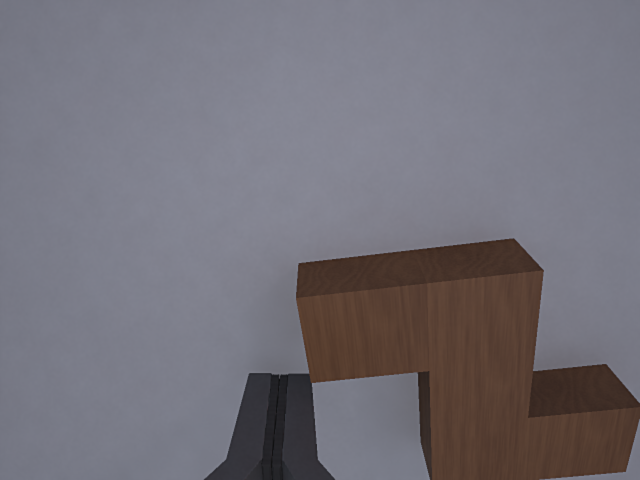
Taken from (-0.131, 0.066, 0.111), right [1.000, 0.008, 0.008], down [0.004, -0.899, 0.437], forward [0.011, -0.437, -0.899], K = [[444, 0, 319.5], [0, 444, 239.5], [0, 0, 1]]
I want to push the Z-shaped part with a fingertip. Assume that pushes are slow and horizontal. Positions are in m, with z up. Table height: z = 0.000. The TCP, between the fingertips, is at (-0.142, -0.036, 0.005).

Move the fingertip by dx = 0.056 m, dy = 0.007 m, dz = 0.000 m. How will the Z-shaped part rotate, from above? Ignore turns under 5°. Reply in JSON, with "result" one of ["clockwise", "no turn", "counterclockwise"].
{"result": "no turn"}

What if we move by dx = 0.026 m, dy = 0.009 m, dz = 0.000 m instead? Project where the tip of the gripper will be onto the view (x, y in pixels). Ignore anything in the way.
(365, 362)
